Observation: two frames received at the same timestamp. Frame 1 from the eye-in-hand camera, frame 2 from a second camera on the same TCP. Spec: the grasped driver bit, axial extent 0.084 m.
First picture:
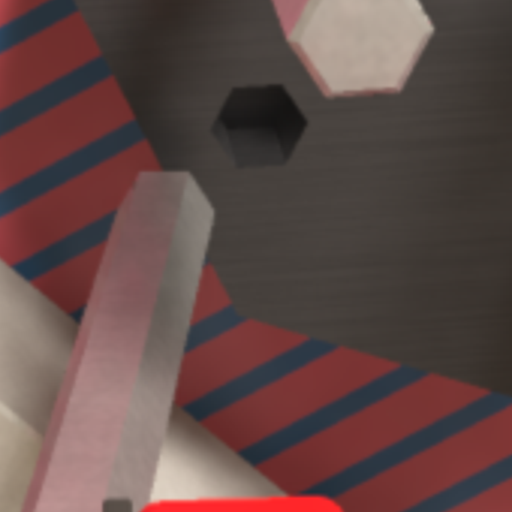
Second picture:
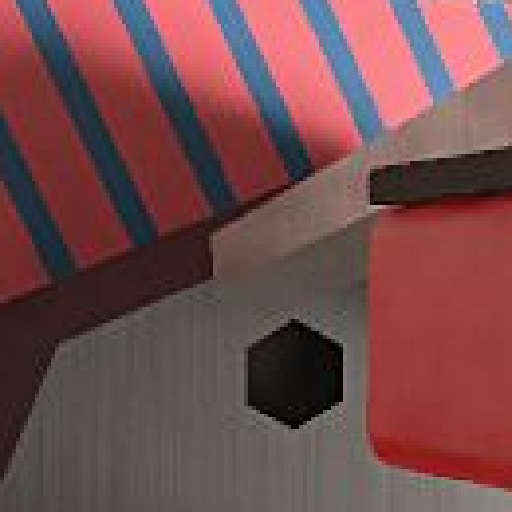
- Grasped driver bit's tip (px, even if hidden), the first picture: x=166, y=208
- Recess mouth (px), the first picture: x=259, y=126
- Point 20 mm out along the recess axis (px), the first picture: x=283, y=206
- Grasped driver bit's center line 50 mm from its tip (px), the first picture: x=92, y=482
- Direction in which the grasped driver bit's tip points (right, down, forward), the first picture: [0.13, -0.30, 0.95]
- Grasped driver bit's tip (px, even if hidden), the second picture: x=258, y=264
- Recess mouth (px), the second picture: x=294, y=374
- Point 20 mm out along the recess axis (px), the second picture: x=365, y=400
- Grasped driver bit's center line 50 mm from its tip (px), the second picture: x=460, y=164
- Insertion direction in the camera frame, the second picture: [-0.39, -0.05, 0.92]
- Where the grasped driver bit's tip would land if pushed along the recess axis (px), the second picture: x=237, y=260
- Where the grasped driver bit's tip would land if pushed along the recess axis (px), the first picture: x=161, y=181

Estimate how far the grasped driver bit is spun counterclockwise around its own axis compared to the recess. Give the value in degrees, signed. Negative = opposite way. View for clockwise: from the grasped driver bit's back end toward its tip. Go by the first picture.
-2

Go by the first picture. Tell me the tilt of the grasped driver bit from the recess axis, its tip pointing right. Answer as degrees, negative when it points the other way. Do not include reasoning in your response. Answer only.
10

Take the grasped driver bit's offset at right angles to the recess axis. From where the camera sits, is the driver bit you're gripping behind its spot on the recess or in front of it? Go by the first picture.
Behind

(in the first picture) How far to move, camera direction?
3 mm toward the camera.

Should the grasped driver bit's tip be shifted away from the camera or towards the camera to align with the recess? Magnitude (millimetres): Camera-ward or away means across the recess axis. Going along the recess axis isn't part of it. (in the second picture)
Away, 7 mm

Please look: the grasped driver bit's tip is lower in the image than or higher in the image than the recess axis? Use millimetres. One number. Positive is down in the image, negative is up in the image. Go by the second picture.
-8
